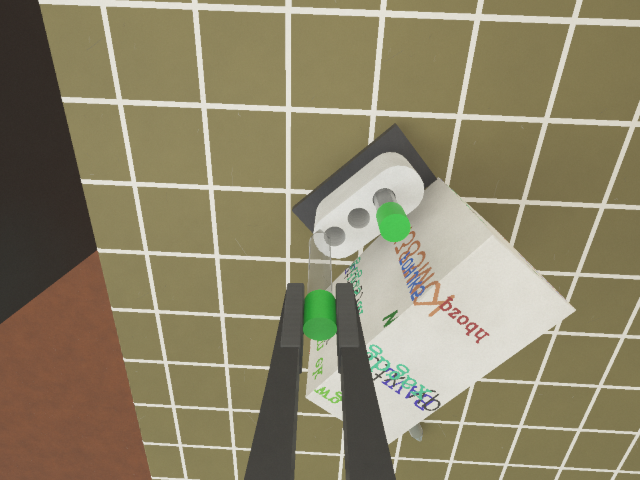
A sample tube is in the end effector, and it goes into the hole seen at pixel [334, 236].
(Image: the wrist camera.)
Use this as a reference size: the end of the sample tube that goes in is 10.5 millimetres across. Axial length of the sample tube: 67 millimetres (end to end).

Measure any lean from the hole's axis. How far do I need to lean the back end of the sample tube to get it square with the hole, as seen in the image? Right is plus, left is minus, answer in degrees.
-2°
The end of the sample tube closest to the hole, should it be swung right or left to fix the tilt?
It should be swung right.
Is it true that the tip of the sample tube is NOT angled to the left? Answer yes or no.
no
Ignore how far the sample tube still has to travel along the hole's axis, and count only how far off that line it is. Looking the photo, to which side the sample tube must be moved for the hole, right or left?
Right
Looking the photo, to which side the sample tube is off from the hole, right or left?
Left
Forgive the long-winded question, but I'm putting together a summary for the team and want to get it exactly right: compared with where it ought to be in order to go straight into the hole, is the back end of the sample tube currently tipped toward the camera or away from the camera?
Away
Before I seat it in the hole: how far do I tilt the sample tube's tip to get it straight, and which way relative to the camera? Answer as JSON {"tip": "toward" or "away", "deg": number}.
{"tip": "away", "deg": 9}
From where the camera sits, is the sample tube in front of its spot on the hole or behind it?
in front
